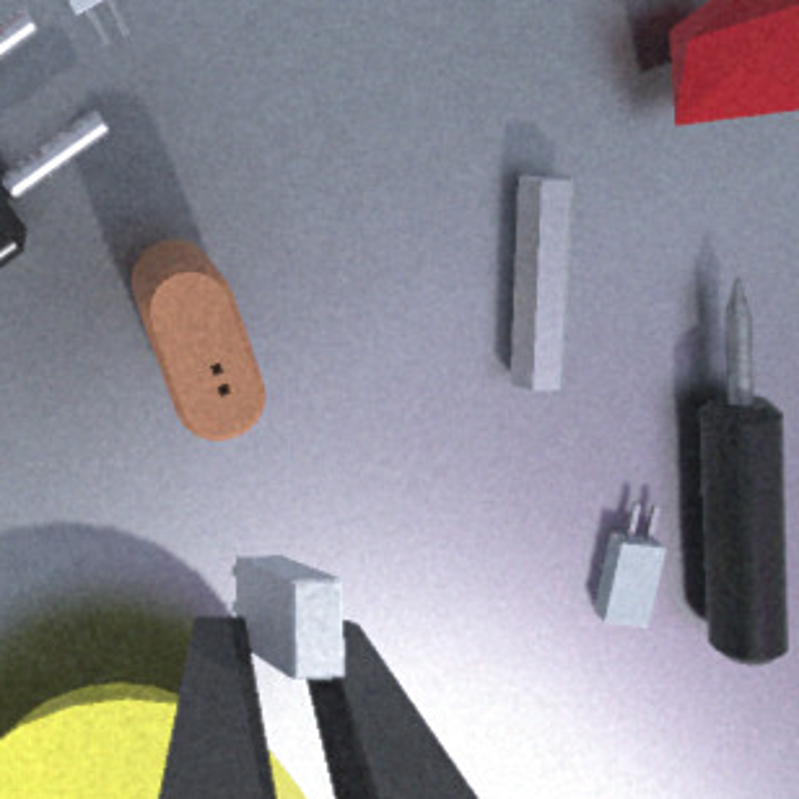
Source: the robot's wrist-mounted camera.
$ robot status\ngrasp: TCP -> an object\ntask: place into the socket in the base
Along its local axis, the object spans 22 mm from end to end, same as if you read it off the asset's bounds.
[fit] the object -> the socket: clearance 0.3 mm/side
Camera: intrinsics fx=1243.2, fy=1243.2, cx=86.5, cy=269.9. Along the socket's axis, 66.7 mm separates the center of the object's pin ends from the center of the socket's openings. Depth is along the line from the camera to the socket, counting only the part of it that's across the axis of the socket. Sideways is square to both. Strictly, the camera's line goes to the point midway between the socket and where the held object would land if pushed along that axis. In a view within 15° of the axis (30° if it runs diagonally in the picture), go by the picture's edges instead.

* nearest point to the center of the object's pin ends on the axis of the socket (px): x=313, y=560
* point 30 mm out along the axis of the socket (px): x=252, y=442
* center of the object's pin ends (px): x=236, y=587
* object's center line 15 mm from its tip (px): x=289, y=614
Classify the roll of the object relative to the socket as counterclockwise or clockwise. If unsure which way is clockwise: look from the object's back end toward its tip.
clockwise
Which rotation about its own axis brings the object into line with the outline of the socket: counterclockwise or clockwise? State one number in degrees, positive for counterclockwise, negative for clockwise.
21
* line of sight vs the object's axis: 20°
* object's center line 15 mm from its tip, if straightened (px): x=263, y=661
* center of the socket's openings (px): x=220, y=379
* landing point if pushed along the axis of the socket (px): x=170, y=397
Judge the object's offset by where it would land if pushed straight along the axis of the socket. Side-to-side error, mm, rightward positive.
-8.1 mm
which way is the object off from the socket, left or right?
left
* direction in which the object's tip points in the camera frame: [-0.19, 0.09, 0.98]
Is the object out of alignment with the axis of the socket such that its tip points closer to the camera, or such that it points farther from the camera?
farther
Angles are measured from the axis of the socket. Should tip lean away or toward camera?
toward
